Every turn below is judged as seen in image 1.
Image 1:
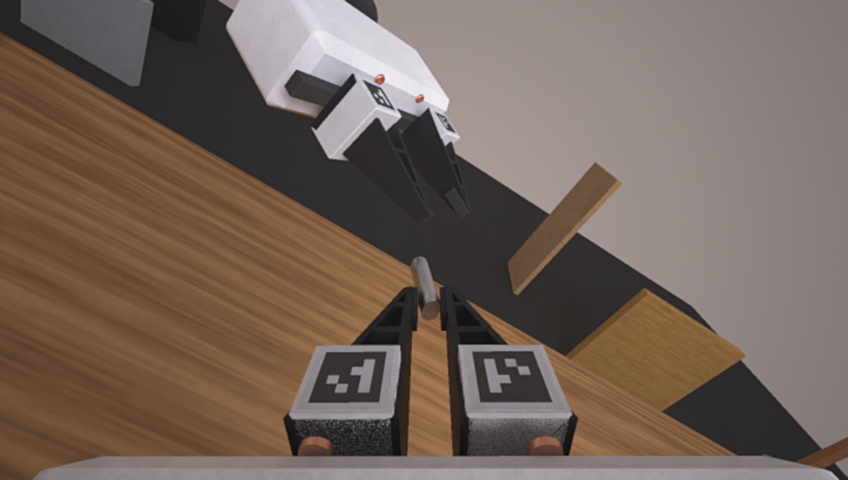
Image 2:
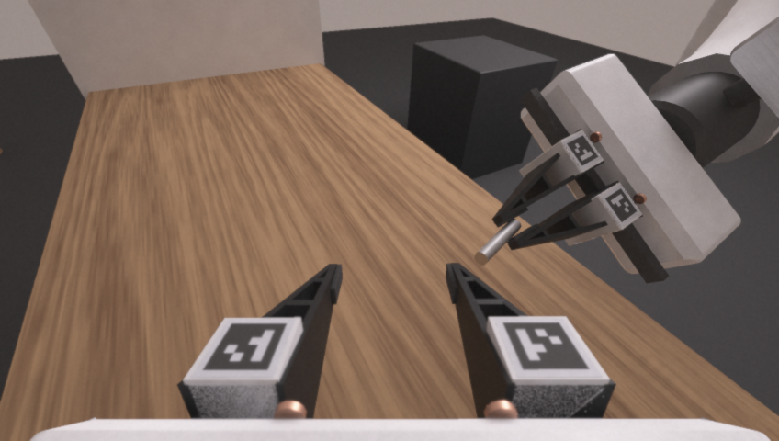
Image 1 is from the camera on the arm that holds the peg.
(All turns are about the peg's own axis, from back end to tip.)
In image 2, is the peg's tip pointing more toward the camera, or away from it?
toward

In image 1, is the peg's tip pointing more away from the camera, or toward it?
away

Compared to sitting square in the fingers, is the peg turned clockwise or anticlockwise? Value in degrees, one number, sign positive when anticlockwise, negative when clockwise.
-18

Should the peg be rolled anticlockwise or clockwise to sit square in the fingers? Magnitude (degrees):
18° anticlockwise
